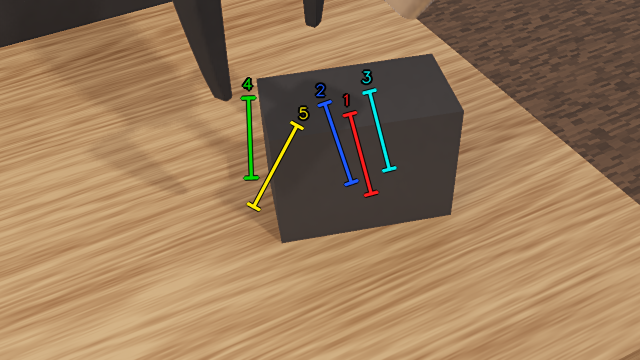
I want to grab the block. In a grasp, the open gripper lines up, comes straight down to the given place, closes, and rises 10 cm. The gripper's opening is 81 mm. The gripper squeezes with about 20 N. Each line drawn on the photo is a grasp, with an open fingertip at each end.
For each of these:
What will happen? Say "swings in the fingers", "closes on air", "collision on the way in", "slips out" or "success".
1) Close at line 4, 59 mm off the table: closes on air
